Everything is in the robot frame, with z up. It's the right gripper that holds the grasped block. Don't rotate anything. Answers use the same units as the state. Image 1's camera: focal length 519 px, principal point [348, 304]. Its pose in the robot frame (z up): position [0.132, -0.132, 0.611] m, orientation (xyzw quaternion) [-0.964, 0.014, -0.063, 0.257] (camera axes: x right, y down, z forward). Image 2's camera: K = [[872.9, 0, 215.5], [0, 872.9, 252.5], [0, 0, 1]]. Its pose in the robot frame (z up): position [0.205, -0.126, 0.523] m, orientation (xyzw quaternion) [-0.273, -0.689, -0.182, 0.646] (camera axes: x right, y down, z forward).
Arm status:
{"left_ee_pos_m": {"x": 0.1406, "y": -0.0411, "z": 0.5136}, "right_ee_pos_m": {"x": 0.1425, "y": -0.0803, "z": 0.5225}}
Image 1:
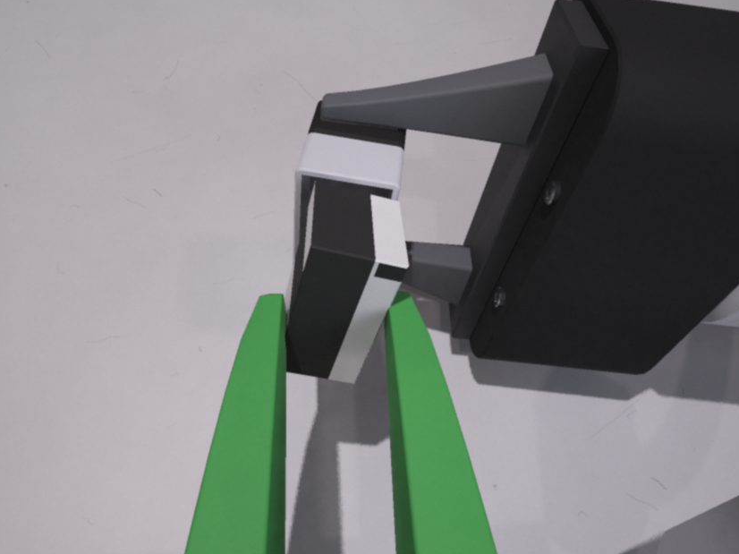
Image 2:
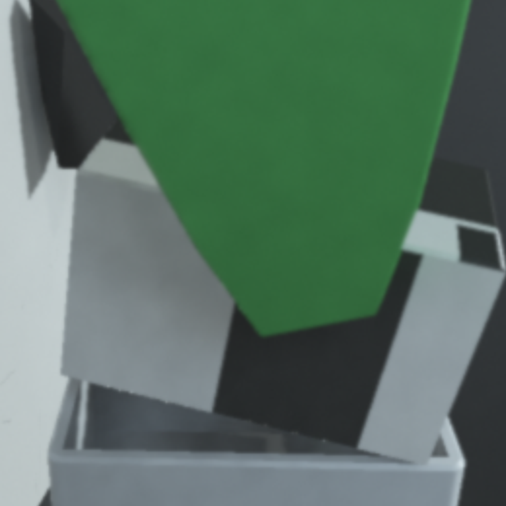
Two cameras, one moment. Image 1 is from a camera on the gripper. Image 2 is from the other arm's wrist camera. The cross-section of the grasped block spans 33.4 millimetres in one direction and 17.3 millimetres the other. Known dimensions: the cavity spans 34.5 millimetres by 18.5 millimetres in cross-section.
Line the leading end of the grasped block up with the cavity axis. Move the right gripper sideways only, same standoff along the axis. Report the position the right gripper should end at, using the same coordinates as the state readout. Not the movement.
{"x": 0.1428, "y": -0.0804, "z": 0.5225}
